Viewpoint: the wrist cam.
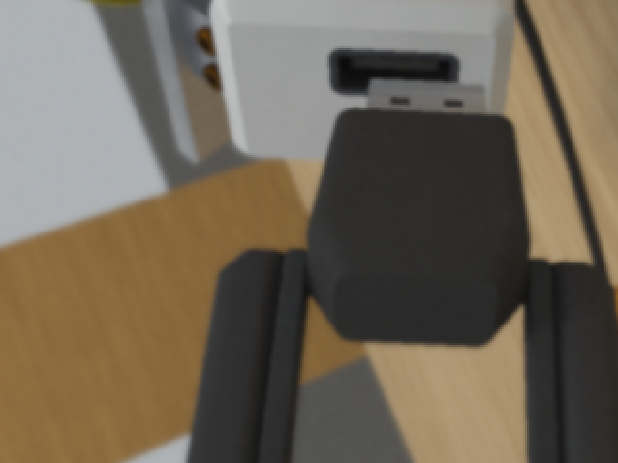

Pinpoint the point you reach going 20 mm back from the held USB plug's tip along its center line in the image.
(422, 190)

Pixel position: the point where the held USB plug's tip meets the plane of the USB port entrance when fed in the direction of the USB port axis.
(428, 62)

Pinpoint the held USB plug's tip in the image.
(427, 101)

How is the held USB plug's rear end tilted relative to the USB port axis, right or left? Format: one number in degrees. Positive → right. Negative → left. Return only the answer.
-1

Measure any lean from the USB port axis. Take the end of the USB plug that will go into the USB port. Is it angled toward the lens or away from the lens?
Away from the lens

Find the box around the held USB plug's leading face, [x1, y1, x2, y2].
[370, 78, 484, 123]

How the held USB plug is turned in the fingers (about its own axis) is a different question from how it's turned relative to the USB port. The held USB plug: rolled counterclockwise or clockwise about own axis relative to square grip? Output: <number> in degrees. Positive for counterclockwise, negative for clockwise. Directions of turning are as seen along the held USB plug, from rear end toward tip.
0

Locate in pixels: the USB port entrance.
(394, 74)

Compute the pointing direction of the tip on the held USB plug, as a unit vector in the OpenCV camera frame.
[0.01, -0.47, 0.88]

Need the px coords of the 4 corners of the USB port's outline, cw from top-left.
(336, 55), (451, 60), (449, 93), (338, 88)

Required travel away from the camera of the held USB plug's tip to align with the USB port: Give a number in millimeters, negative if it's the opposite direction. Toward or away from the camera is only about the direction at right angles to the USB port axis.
2.2

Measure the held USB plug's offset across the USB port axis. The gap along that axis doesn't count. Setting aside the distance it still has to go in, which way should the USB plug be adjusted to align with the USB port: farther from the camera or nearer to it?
Farther

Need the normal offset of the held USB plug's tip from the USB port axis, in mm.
4.3

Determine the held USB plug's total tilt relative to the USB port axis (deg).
21
